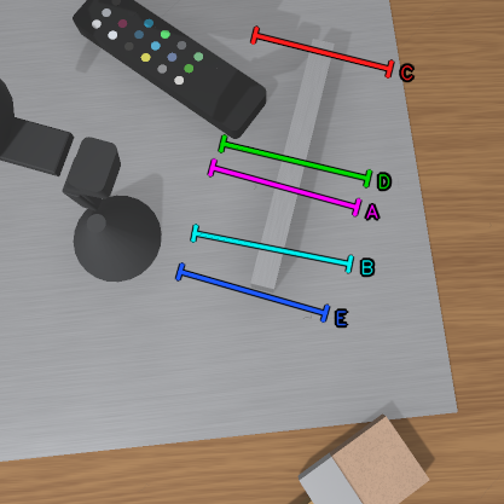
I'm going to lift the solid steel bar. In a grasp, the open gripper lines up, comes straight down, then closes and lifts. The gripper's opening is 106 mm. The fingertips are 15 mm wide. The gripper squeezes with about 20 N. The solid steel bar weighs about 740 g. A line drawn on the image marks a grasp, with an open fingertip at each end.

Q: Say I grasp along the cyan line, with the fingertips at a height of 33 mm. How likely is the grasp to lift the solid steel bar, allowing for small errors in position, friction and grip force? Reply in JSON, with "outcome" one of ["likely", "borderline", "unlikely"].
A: {"outcome": "unlikely"}
